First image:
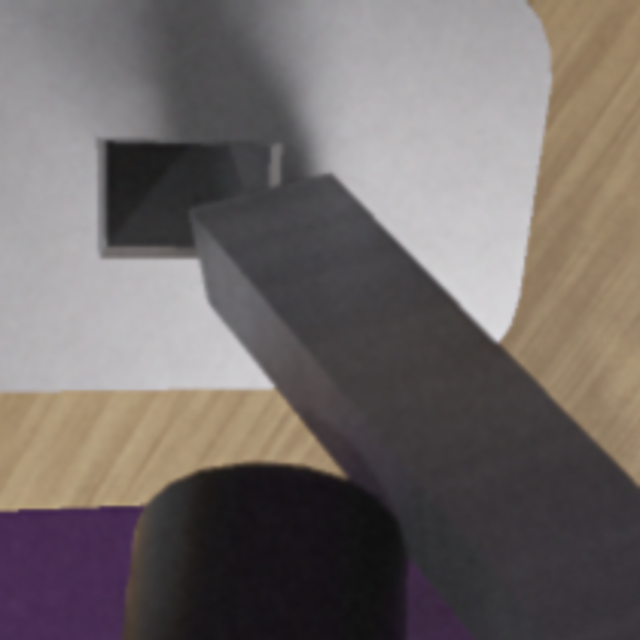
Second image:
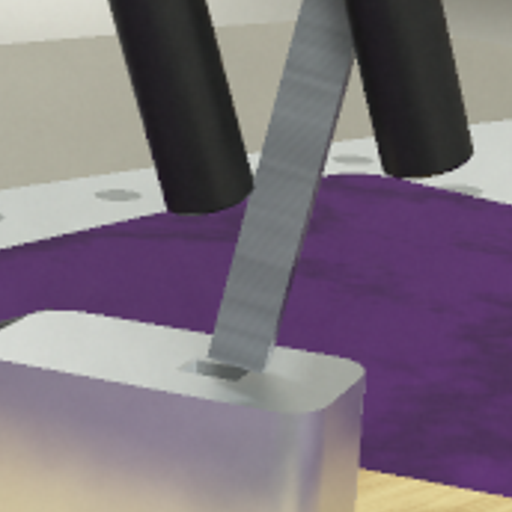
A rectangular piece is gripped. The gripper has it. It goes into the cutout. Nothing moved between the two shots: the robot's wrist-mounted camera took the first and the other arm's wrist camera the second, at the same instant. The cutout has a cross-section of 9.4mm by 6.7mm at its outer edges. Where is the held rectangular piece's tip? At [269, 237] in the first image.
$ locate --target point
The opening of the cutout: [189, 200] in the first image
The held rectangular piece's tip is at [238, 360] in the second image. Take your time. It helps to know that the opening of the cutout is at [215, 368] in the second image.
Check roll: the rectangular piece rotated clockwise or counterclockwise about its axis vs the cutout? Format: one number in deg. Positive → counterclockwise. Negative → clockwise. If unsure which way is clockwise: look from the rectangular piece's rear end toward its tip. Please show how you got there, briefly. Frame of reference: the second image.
Across its tip, its midline runs from [211, 351] to [266, 369]
Matched to the cutout, that would run from [213, 350] to [264, 370]
So it's rolled about 11° counterclockwise
Answer: +11
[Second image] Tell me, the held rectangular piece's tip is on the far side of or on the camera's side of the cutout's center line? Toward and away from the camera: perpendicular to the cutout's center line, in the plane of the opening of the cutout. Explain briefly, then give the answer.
The second image: tip at [238, 360], cutout at [215, 368]
The first image: tip at [269, 237], cutout at [189, 200]
Let g be the gap along the axis, d the offset away from the second image's camera, and s the offset to the right in the second image
s ≈ 3.5 mm
In the second image it looks 1.3 mm out along the axis: 0.94 g + 0.33 d = 1.3
In the first image it looks 3.1 mm out along the axis: 0.48 g - 0.87 d - 0.1 s = 3.1
Solving: g = 2.3 mm, d = -2.7 mm
Answer: camera's side
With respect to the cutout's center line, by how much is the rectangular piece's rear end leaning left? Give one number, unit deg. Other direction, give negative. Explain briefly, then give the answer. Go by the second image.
Tip at [238, 360]
50 mm back along its center line: [324, 45]
If it were straight, that would be at [253, 34]
The difference has a component of 71.5 px right
At about 6.97 px/mm, that's 71.5 / 6.97 = 10.3 mm
Its rear end leans asin(10.3 / 50) = 12° that way, so its tip points left
Answer: -12
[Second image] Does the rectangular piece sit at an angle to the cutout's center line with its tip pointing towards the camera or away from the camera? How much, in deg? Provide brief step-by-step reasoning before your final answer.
If it were straight, the rectangular piece would be seen about 71° from end-on
It's seen about 71° from end-on
Its rear end leans 71 - 71 = 0°
Answer: 0 degrees
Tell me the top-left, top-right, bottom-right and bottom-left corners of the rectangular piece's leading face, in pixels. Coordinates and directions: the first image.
[188, 208], [331, 172], [344, 264], [207, 302]
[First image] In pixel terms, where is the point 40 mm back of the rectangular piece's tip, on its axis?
[596, 608]
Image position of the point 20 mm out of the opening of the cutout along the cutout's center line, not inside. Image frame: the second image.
[220, 243]
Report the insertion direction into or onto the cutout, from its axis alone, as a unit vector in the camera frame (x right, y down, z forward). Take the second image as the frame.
[-0.05, 0.94, 0.35]
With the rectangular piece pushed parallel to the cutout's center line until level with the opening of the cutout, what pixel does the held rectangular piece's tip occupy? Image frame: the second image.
[238, 375]
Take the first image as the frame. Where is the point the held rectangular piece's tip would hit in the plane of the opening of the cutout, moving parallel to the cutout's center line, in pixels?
[262, 218]
